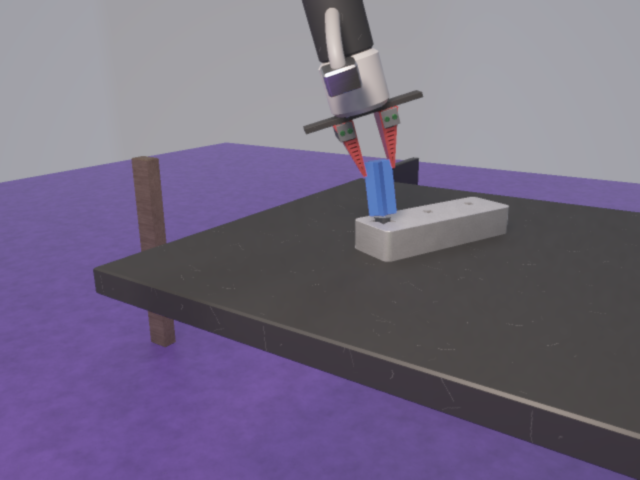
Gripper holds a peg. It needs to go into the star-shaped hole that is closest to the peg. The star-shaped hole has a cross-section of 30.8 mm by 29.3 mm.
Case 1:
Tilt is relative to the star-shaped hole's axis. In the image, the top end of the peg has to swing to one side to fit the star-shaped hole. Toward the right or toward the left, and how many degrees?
Toward the right, 8°
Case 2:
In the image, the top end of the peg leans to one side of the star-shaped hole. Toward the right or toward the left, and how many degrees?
Toward the left, 8°
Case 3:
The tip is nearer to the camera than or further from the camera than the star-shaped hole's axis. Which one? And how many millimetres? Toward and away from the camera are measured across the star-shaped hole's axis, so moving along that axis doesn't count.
Unclear from this view: somewhere between 1 mm nearer and 16 mm further. A closer look or another angle would help.
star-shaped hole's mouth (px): x=382, y=220
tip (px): x=382, y=214
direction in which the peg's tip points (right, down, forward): [0.13, 0.97, 0.22]
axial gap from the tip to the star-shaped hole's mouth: 6 mm
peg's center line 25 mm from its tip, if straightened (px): x=383, y=191
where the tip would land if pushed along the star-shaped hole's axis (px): x=382, y=219
